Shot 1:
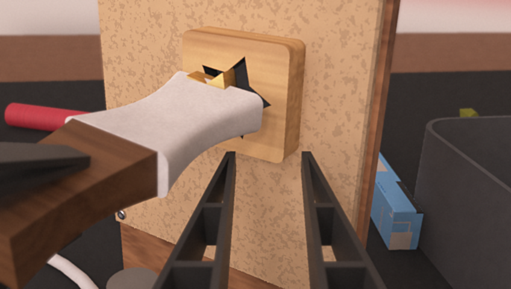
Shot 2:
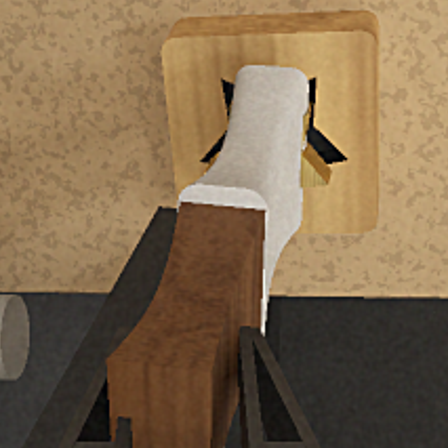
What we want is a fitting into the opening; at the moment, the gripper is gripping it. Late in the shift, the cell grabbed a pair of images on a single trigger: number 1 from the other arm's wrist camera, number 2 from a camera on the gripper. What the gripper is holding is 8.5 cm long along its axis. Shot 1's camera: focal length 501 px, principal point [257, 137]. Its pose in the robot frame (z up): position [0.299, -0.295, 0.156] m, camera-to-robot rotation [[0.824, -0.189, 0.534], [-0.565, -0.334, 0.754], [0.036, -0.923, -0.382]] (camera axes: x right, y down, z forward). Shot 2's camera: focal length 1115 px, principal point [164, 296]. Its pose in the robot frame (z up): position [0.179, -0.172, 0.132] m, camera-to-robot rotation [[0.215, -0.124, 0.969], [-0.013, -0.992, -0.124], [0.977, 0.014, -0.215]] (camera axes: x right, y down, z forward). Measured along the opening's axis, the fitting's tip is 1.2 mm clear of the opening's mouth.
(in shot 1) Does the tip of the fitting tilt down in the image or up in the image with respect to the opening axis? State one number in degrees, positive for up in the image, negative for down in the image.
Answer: 3
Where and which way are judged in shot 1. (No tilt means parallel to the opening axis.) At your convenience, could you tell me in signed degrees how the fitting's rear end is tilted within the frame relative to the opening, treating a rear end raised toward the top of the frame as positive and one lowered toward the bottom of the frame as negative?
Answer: -3°
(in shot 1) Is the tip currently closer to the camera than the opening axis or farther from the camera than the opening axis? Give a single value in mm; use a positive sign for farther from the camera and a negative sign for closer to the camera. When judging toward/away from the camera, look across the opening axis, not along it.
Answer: 0
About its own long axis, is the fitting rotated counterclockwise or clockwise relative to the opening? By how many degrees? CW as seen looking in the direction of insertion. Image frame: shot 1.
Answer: Clockwise, 5°
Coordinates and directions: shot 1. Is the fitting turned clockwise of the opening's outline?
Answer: Yes.
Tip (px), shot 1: [227, 95]
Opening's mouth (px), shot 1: [231, 96]
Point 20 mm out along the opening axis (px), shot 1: [192, 114]
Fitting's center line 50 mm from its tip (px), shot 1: [109, 158]
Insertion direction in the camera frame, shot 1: [0.51, -0.31, 0.80]
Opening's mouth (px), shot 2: [271, 138]
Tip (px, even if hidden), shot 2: [274, 137]
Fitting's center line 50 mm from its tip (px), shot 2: [219, 291]
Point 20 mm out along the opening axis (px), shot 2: [258, 189]
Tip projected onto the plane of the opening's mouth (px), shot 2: [275, 134]
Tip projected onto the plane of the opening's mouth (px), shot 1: [229, 94]
